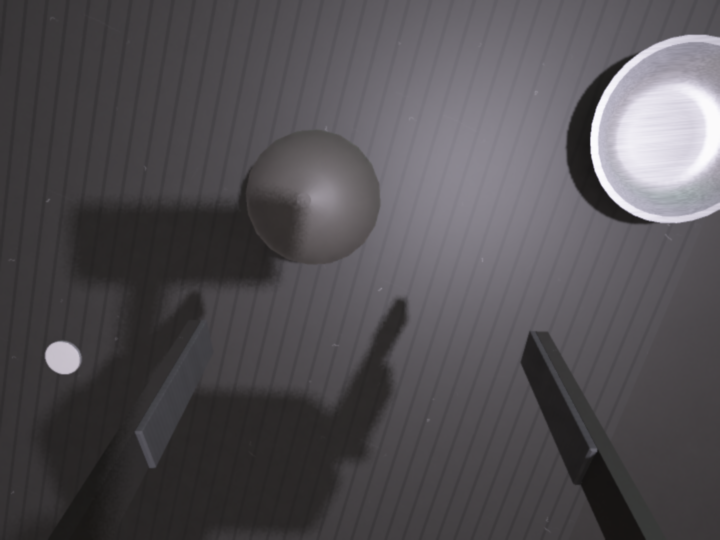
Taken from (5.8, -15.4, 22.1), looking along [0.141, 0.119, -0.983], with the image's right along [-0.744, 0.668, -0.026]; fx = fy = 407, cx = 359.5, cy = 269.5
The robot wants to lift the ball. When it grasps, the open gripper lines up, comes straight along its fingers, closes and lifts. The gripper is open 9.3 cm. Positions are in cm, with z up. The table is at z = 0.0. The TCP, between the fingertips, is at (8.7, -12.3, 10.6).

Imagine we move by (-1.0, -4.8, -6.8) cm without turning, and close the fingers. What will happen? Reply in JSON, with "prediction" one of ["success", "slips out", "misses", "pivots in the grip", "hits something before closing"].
{"prediction": "success"}

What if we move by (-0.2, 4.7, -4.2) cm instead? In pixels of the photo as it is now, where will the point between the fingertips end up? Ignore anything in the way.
(446, 384)

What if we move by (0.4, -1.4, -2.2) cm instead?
(332, 297)
